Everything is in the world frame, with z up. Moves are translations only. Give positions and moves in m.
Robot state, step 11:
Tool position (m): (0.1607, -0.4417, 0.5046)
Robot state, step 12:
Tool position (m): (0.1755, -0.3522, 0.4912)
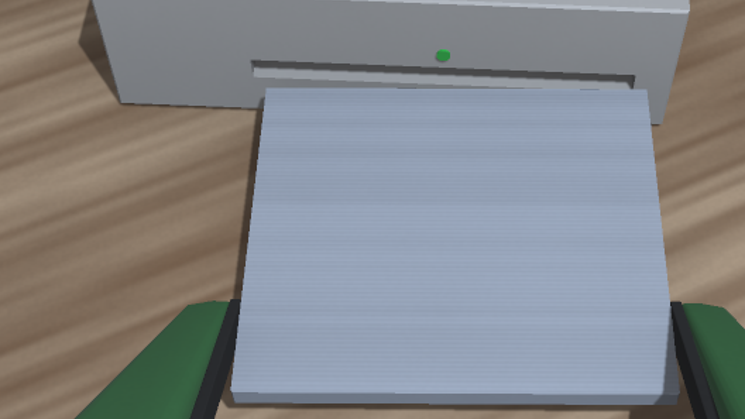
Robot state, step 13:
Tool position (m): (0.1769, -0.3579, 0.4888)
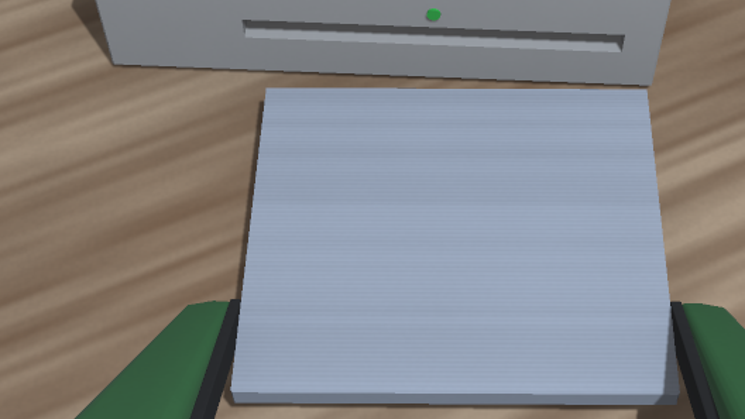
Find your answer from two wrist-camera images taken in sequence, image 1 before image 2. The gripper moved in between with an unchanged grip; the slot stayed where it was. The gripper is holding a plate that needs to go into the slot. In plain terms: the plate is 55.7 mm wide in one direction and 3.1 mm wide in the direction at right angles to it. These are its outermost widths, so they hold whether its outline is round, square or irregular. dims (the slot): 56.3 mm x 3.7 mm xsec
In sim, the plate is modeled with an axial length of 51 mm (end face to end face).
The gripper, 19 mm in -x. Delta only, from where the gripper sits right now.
(-0.0190, 0.0000, 0.0000)
